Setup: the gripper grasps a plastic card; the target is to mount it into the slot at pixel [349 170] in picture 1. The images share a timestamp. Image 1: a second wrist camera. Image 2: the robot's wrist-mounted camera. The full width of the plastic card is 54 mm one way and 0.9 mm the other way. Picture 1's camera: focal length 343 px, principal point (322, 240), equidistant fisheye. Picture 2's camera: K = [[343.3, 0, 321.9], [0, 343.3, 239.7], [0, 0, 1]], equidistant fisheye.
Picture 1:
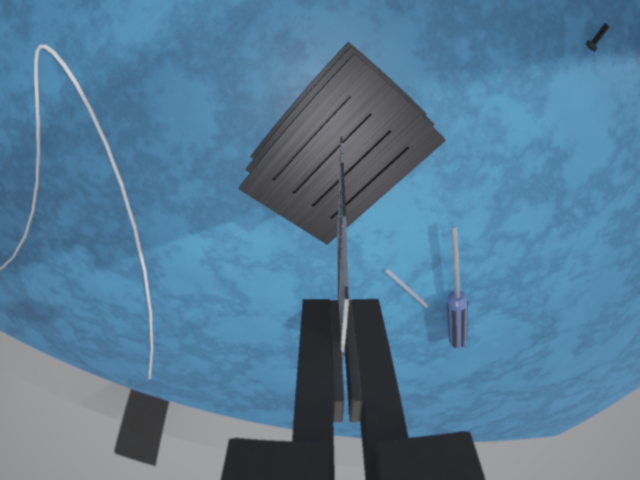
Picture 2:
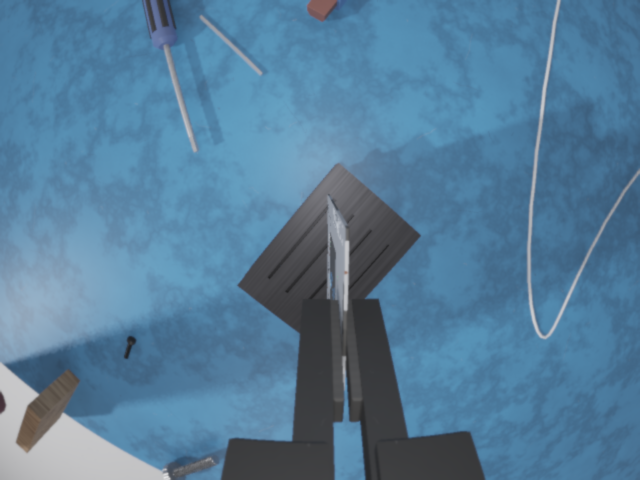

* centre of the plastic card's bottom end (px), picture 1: (339, 191)
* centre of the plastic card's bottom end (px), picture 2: (328, 249)
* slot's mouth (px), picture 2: (318, 254)
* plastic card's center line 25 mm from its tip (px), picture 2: (331, 264)
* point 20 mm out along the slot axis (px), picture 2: (318, 264)
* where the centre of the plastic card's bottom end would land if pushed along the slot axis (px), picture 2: (327, 244)
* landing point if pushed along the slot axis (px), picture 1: (338, 179)

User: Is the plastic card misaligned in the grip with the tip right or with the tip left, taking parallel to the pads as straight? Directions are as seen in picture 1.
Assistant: right

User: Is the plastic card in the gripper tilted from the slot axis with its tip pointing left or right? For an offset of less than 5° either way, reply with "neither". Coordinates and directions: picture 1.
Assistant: neither

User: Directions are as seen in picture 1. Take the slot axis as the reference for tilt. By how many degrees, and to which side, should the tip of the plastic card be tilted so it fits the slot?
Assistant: 2° to the left

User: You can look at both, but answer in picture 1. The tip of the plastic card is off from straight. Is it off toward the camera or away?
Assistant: away

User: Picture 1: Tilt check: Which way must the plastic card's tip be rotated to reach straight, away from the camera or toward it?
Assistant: The tip must be rotated 2° toward the camera.

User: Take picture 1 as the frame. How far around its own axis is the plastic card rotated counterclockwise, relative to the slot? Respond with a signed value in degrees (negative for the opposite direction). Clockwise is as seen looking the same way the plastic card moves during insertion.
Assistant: 40

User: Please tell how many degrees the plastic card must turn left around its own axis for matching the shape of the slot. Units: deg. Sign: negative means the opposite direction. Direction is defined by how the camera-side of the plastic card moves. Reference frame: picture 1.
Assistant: -40

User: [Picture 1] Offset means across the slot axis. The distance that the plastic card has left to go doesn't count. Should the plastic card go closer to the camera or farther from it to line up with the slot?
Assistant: Closer

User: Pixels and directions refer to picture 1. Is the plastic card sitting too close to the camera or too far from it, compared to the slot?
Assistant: Too far

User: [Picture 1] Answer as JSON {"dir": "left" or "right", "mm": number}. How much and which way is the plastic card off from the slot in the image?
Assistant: {"dir": "left", "mm": 5.3}

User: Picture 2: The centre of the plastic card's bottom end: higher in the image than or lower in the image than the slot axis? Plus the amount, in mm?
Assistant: 5.1 mm higher

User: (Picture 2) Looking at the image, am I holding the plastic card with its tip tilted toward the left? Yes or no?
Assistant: Yes

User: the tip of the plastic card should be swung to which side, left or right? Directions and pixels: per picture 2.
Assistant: right
